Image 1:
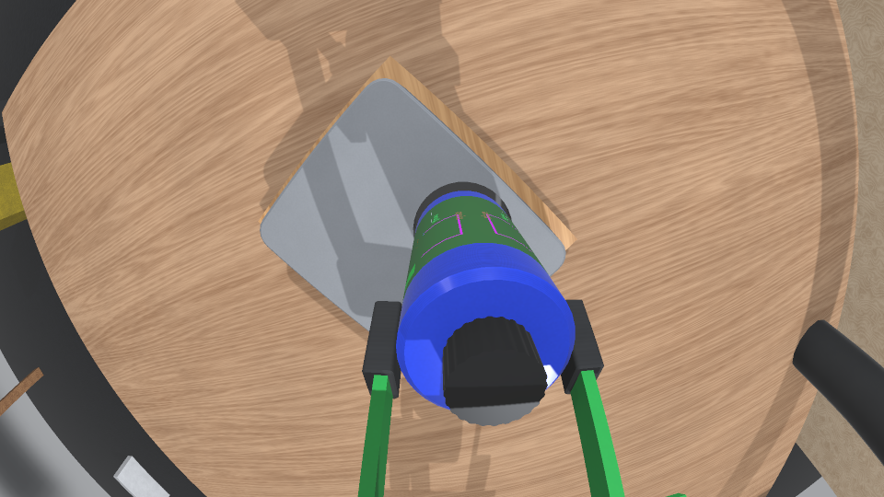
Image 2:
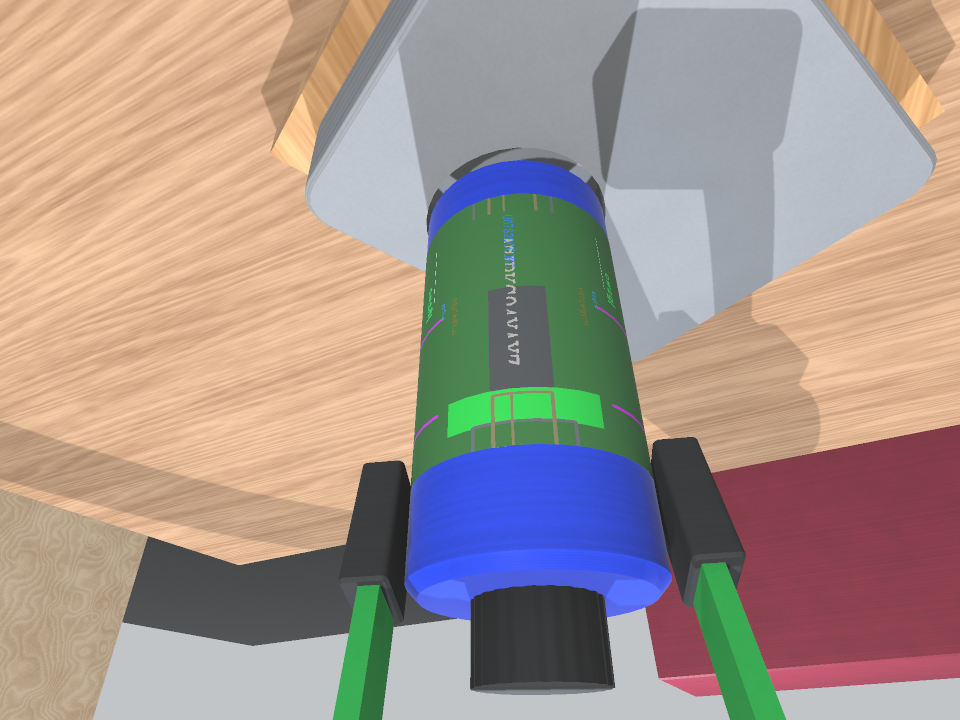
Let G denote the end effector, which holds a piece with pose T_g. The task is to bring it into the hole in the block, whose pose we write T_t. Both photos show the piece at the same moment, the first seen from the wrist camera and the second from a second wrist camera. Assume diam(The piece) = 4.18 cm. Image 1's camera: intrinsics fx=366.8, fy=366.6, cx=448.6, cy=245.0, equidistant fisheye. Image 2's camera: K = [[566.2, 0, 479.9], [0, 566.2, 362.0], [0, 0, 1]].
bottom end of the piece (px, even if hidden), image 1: (463, 237)
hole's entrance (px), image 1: (463, 231)
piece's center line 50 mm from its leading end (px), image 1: (474, 288)
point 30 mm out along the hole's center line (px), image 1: (466, 255)
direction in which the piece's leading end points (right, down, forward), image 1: [-0.03, -0.33, 0.94]
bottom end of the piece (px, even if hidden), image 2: (515, 229)
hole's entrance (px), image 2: (515, 226)
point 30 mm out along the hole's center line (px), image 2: (525, 320)
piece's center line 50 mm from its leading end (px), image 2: (526, 409)
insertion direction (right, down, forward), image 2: [-0.03, -0.82, 0.57]
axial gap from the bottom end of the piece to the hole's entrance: 3.1 mm
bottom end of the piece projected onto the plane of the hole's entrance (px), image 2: (514, 220)
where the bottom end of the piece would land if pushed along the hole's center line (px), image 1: (463, 234)
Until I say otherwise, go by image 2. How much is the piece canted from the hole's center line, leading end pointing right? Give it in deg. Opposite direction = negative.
2
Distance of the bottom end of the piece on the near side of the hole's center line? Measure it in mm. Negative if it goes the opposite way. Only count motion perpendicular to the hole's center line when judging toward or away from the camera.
1.7
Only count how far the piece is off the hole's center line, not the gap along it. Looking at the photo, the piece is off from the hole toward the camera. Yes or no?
Yes
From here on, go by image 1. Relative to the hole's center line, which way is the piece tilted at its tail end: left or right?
right
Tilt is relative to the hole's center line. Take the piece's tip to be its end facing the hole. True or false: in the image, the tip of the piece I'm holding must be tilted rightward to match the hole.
True
